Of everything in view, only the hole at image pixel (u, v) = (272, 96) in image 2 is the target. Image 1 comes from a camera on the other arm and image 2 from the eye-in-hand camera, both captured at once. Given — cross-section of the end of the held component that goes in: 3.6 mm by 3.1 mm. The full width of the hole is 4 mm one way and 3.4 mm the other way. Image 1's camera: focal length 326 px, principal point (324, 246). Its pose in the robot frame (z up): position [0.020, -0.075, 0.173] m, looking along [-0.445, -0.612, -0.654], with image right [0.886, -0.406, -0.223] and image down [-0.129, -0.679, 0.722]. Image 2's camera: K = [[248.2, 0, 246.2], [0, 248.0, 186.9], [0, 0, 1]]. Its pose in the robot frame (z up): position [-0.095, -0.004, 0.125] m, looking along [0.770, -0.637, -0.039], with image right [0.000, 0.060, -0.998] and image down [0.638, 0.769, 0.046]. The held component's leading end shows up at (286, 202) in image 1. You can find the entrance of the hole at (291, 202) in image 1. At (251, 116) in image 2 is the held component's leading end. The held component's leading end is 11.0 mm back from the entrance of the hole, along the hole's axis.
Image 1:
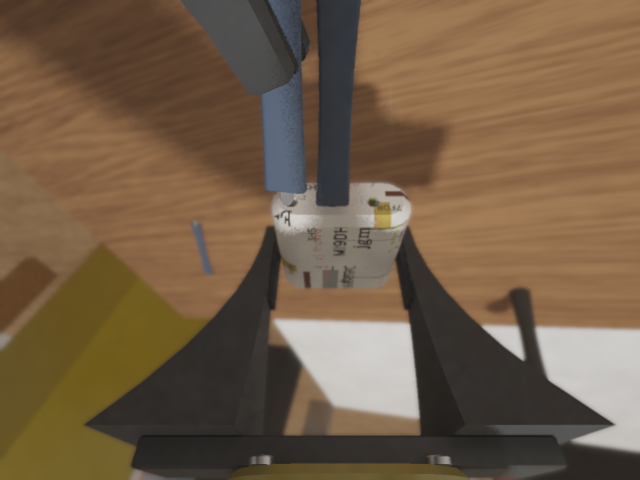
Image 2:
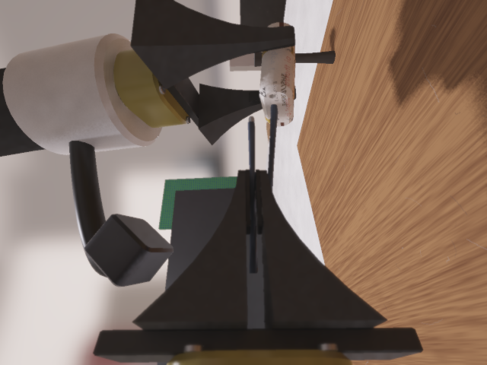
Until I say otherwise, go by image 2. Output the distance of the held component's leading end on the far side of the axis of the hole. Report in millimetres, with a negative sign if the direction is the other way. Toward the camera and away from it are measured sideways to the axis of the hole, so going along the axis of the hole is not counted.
2.2
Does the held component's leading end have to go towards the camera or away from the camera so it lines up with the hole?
Towards
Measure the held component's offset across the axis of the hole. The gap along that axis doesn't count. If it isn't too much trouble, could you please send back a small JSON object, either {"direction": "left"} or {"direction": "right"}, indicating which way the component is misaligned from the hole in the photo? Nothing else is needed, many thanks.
{"direction": "left"}
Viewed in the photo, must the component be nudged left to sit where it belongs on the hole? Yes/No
No
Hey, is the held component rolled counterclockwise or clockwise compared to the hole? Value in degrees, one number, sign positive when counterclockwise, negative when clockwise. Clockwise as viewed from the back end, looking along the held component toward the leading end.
-6
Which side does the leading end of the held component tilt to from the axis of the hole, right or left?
Left
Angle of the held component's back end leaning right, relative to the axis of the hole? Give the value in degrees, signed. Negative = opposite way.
5
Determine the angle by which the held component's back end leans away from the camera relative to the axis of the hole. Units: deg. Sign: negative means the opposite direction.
2
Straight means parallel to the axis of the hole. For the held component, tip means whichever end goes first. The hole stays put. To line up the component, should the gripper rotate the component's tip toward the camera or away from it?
Rotate the tip 2° away from the camera.
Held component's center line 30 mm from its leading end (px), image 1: (280, 71)
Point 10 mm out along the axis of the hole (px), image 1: (288, 176)
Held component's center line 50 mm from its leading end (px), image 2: (252, 215)
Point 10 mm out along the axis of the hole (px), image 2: (271, 114)
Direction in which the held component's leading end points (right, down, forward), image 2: [-0.01, -0.98, 0.20]
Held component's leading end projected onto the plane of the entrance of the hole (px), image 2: (253, 97)
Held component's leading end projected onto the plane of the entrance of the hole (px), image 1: (290, 230)
